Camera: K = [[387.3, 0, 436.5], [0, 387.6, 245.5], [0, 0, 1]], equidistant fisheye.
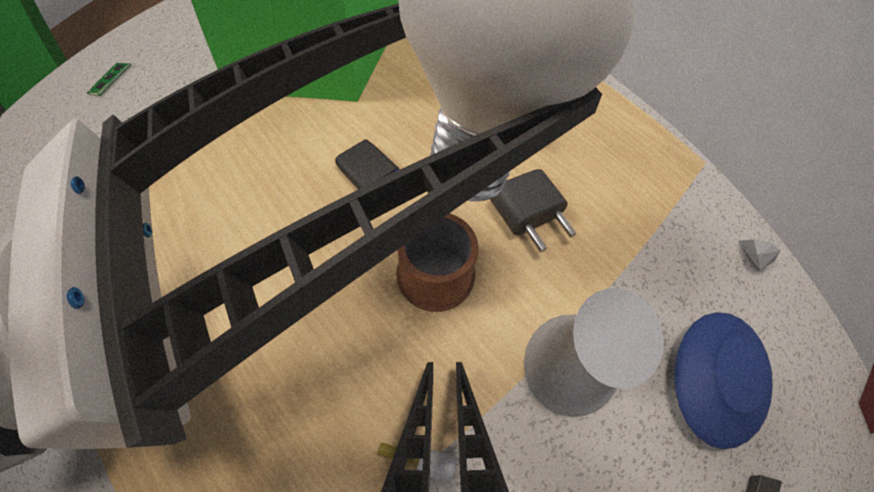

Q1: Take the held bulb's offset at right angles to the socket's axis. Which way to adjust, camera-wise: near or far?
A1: Near.

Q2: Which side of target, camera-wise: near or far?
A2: Far.

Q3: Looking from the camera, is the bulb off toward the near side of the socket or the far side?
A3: Far side

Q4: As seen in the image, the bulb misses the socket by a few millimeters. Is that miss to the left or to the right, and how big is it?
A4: To the right, 7.3 mm

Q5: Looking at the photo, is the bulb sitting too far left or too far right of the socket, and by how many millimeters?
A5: Too far right, 7.3 mm

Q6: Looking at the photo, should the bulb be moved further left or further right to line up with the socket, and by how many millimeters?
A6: Further left, 7.3 mm

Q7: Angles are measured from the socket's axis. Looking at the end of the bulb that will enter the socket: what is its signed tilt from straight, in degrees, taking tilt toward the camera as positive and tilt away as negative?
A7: 9°

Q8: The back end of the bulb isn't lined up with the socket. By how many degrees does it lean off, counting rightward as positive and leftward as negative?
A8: +6°
